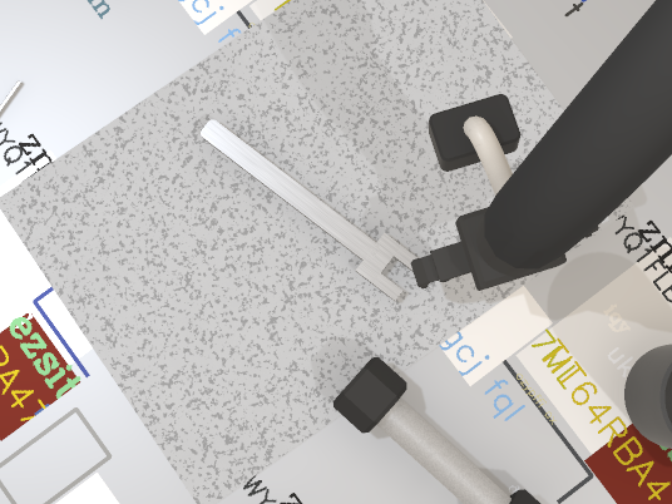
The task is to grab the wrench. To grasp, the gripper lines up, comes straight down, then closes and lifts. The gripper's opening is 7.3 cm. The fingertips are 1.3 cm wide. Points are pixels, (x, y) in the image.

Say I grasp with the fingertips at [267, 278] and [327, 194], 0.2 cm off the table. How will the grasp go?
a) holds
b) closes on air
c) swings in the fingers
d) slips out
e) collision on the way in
a
